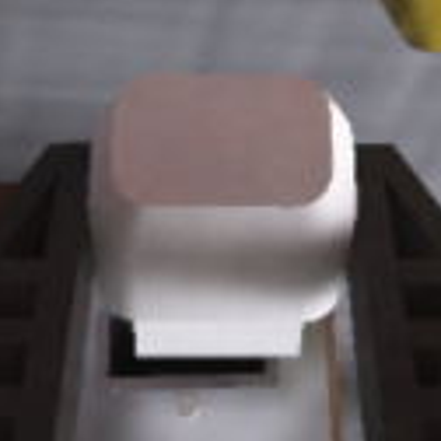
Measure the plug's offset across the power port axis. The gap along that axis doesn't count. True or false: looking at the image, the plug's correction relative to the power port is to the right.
False

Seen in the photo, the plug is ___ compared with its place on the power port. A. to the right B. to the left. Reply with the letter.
A

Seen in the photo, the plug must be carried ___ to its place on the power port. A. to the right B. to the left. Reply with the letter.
B
